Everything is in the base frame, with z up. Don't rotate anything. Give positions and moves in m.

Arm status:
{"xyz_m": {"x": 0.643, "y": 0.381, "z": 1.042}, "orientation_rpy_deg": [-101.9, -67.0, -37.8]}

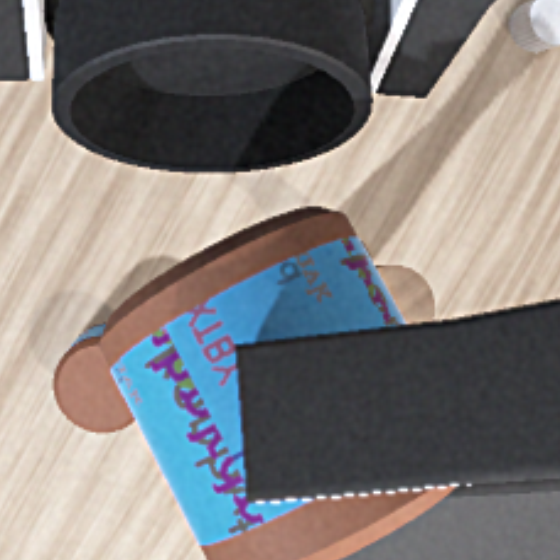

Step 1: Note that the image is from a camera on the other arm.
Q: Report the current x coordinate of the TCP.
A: 0.643
